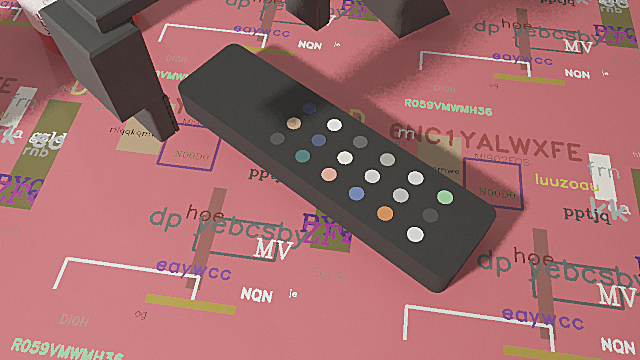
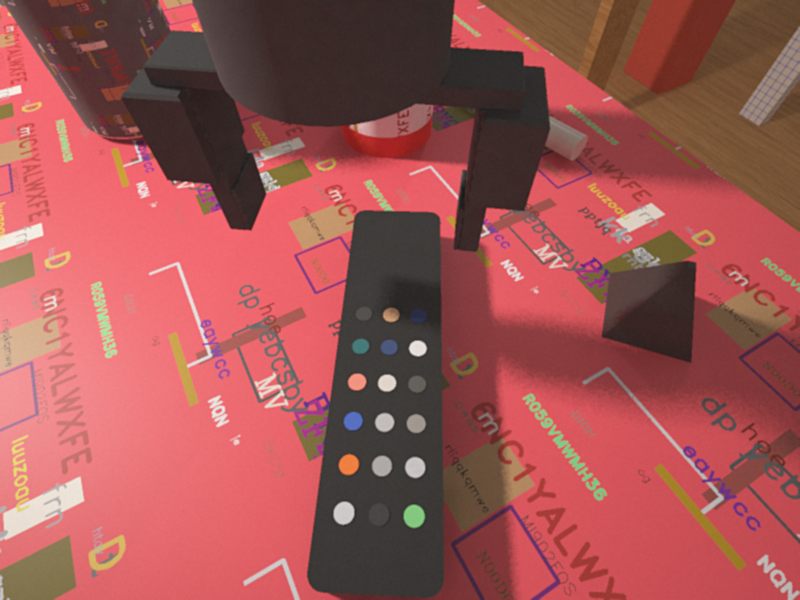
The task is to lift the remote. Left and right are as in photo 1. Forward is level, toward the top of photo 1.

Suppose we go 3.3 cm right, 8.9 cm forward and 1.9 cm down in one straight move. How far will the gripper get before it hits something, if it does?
All the way
